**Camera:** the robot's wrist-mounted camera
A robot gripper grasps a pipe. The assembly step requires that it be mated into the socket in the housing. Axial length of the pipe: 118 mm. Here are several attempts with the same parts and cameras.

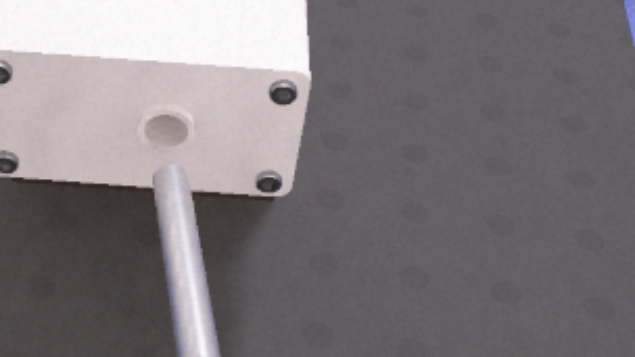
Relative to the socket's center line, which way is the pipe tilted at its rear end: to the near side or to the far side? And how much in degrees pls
Near side, 5°
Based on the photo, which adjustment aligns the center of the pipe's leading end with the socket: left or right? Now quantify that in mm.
Left, 1.7 mm
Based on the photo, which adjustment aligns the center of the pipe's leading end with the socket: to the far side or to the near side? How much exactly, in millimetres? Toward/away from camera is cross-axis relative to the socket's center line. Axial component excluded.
Near side, 2.1 mm
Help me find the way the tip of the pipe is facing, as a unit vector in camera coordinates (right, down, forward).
[-0.09, -0.63, 0.77]

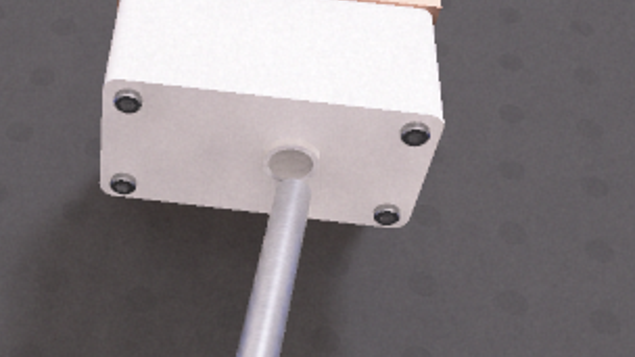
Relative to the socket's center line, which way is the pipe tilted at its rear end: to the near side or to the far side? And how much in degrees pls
Near side, 11°
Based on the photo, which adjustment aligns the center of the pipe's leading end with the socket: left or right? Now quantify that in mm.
Left, 0.7 mm
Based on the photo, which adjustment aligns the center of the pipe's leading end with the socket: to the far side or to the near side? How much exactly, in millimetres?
Far side, 0.1 mm
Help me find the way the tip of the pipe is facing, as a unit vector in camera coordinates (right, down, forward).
[0.24, -0.58, 0.78]

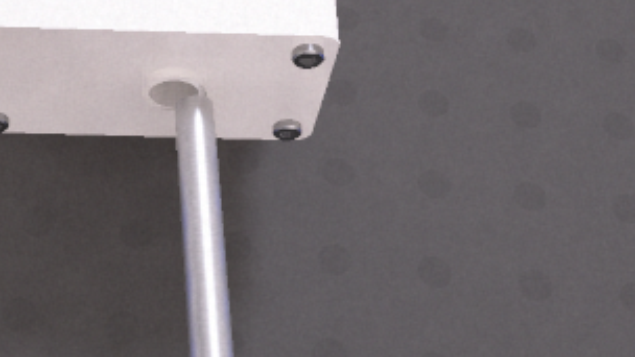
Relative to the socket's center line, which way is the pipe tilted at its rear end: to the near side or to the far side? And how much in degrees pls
0°
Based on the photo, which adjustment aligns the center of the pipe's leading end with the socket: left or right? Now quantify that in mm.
Left, 3.8 mm
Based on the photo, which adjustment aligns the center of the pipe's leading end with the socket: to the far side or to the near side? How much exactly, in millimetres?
Near side, 1.8 mm
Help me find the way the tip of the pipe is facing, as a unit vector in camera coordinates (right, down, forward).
[-0.04, -0.86, 0.50]

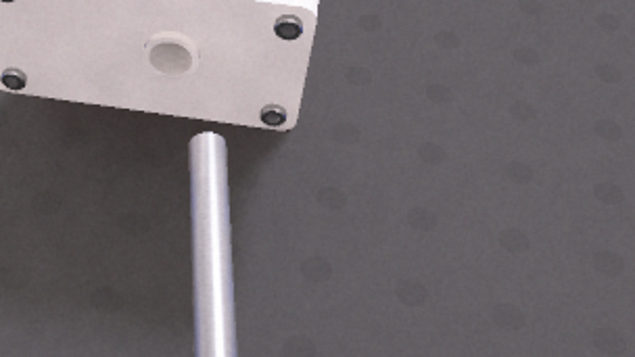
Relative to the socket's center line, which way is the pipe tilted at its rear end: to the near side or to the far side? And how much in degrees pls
Near side, 1°
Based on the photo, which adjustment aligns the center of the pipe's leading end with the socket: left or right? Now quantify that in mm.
Left, 11.1 mm
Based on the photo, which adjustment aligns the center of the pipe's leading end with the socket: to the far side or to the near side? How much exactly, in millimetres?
Near side, 0.9 mm
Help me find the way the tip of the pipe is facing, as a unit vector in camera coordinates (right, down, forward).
[0.00, -0.74, 0.67]

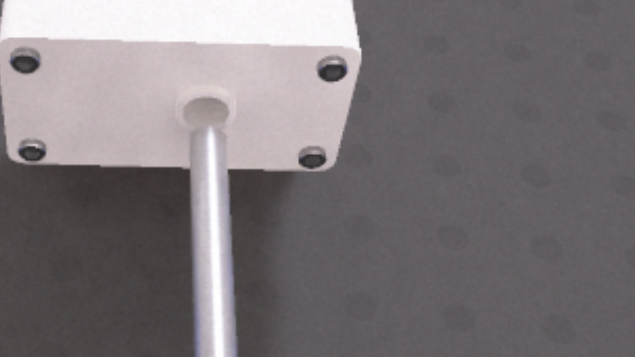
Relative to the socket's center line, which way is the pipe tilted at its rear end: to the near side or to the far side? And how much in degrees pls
Far side, 1°
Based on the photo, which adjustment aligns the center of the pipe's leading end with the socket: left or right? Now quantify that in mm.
Left, 0.2 mm
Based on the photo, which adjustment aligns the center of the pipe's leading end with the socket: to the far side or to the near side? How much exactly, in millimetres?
Near side, 2.6 mm
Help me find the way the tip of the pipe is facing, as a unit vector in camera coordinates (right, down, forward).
[0.00, -0.76, 0.65]
